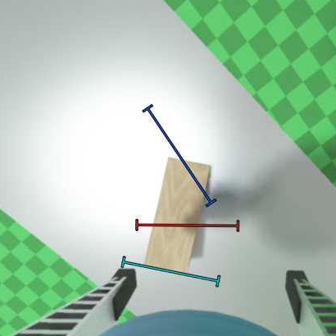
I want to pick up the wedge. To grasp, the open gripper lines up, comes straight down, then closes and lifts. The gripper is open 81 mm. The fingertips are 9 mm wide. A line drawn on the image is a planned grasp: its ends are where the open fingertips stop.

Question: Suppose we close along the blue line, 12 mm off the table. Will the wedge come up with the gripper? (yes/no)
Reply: no
